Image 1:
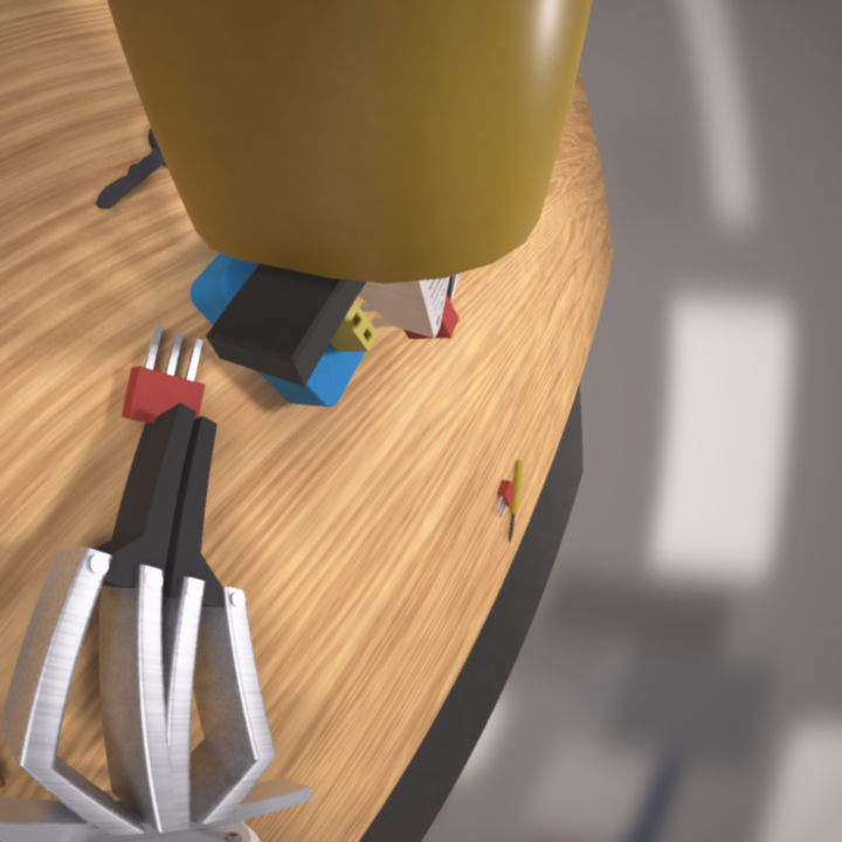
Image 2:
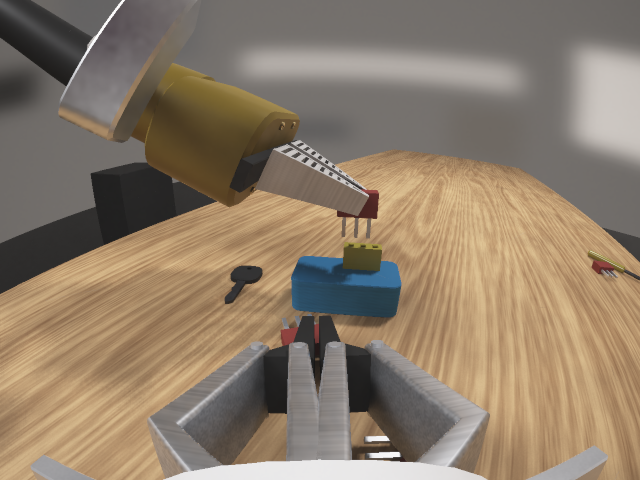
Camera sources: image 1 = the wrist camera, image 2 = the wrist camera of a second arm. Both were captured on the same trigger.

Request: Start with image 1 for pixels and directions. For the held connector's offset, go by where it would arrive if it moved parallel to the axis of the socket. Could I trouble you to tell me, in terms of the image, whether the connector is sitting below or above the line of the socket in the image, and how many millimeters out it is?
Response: Above, 4.1 mm

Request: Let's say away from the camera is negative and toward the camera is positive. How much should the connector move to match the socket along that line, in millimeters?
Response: -3.2 mm
